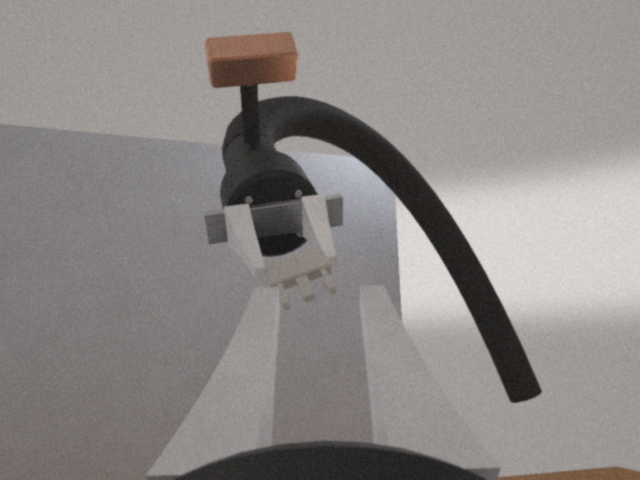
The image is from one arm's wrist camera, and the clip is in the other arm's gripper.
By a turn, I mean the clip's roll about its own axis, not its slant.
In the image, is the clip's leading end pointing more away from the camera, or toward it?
Toward
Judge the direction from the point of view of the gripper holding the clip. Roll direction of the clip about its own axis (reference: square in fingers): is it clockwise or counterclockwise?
Clockwise
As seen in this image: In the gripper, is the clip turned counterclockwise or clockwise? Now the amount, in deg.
Counterclockwise, 11°
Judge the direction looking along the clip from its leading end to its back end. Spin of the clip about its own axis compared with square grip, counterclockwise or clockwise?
Counterclockwise
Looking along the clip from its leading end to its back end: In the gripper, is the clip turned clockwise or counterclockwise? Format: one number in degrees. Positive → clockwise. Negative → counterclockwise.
-11
